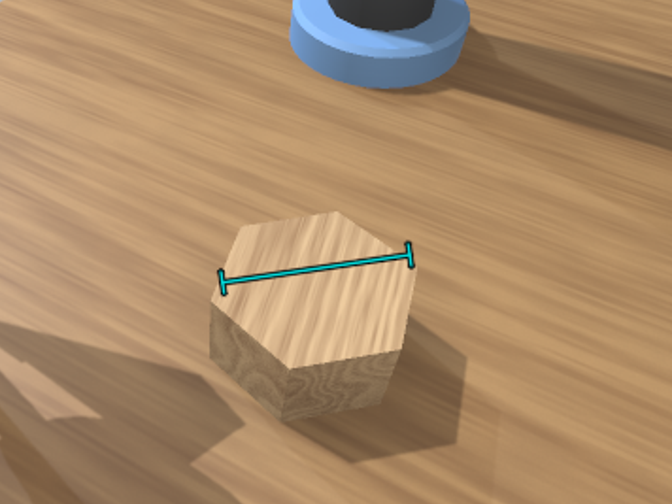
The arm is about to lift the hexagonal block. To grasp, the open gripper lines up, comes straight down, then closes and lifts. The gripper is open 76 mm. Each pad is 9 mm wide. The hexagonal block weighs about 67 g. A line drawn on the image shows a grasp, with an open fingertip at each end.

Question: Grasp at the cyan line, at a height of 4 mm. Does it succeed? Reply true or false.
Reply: false
